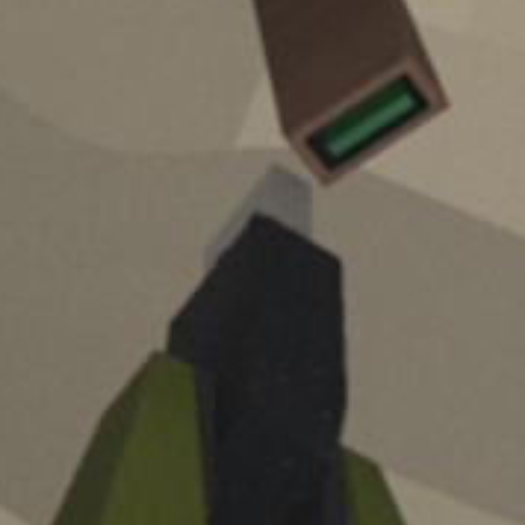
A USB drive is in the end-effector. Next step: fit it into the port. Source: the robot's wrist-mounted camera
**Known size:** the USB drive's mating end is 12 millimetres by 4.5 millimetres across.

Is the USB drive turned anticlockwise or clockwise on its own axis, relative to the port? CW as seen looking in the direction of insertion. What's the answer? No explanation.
anticlockwise

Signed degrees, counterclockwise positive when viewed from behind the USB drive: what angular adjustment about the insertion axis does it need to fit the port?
-21

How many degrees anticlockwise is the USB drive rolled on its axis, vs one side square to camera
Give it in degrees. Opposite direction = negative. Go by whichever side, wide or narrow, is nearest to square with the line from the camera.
-31

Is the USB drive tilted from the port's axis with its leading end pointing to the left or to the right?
right

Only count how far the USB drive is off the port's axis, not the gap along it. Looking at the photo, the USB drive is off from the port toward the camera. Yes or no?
No

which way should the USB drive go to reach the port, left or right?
right

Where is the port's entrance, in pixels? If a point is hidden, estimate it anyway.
(367, 123)

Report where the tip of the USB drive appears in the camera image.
(258, 217)

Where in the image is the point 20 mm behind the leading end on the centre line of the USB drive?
(251, 350)

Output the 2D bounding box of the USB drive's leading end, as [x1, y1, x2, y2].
[203, 160, 313, 272]

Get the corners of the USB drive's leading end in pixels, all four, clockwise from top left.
(273, 160), (313, 183), (243, 272), (203, 249)

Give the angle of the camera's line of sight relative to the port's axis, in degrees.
31

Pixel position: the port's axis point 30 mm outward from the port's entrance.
(425, 303)

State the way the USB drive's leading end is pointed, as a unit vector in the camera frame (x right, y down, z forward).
[0.05, -0.37, 0.93]

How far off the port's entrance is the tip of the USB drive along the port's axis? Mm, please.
9.5 mm

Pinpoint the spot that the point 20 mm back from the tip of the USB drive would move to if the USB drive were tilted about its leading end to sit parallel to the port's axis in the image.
(281, 349)

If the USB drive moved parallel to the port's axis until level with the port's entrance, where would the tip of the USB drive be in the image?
(249, 164)
